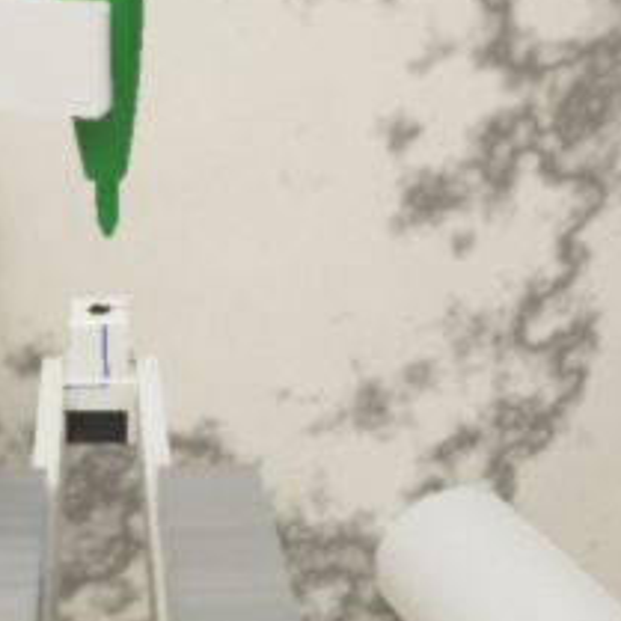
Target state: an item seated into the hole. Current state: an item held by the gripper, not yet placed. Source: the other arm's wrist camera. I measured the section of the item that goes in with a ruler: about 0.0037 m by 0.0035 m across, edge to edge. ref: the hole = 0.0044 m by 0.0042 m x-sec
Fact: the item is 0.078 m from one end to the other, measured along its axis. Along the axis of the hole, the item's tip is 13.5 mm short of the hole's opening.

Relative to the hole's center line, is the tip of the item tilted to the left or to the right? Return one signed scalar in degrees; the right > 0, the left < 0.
1
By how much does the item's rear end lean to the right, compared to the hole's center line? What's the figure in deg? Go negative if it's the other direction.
-1
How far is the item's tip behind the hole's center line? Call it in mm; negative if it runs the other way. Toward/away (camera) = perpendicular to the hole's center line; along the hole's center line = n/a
0
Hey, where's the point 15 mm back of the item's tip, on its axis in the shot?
[105, 146]
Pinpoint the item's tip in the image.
[108, 235]
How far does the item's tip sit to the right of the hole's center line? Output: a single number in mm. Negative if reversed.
2
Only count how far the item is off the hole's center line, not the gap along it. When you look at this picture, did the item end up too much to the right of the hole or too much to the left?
right
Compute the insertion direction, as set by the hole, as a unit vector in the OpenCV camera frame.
[0.02, 0.85, 0.53]
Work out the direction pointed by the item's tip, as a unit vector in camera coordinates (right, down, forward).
[0.04, 0.83, 0.55]
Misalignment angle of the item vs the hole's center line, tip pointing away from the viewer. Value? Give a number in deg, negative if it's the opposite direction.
2
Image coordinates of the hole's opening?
[99, 309]
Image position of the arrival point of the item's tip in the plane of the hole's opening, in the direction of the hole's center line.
[108, 309]
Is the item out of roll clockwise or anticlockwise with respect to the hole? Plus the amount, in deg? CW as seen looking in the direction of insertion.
Unclear from this view: somewhere between 58° clockwise and 3° anticlockwise. I'd look again from closer, or from another side.
